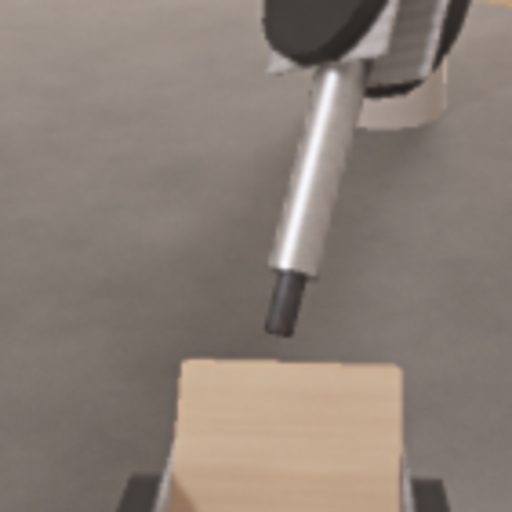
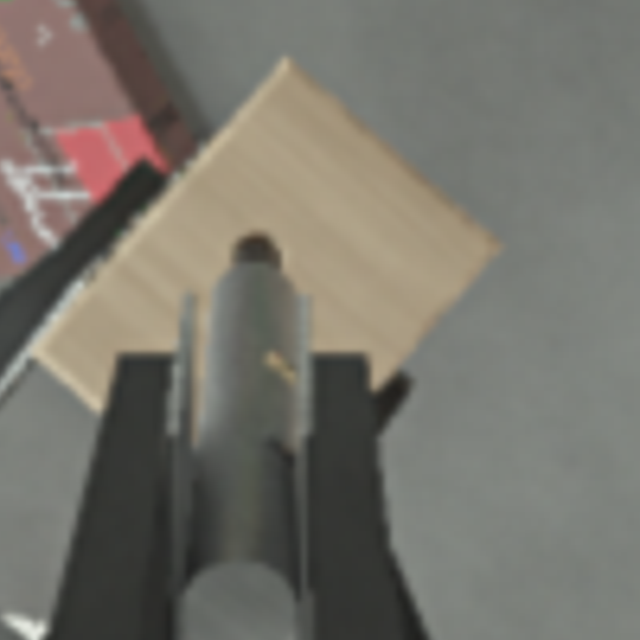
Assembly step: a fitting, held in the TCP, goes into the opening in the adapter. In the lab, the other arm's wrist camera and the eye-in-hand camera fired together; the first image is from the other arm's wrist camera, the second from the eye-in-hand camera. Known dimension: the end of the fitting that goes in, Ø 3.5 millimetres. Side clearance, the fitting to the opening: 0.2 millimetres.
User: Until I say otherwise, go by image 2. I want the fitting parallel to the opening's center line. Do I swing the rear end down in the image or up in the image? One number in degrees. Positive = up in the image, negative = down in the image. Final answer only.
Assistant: 19
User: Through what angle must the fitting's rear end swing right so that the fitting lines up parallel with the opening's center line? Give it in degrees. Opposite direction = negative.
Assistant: 1
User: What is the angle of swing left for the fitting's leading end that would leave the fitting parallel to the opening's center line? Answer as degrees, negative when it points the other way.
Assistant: 1
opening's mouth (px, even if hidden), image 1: (273, 414)
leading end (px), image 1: (277, 334)
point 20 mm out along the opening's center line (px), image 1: (282, 257)
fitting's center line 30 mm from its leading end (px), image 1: (338, 96)
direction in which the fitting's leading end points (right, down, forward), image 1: [-0.24, 0.96, -0.14]
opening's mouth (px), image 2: (256, 258)
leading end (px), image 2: (256, 263)
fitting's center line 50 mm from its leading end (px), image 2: (239, 606)
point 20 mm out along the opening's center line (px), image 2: (254, 271)
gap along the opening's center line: 10.0 mm
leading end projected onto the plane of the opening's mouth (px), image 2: (257, 257)
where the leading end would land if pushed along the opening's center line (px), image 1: (273, 414)
